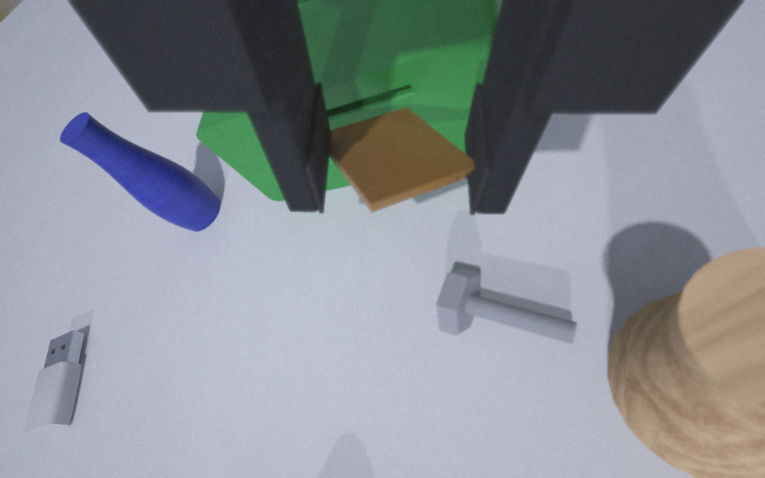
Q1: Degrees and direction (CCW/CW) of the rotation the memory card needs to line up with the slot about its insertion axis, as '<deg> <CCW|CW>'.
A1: 22.3 CCW

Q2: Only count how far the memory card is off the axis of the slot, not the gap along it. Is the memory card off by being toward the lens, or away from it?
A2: Toward the lens, 0.8 mm.

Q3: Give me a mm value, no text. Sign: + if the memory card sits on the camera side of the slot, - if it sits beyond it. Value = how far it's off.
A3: 0.8

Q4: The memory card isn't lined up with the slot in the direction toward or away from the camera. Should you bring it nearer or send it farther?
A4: Farther

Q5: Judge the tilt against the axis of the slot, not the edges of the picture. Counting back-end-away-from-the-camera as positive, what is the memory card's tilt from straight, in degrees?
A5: -25.2 degrees

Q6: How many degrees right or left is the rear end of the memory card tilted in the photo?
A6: 24.7° right.

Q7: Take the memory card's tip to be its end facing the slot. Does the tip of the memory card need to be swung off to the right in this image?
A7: Yes.
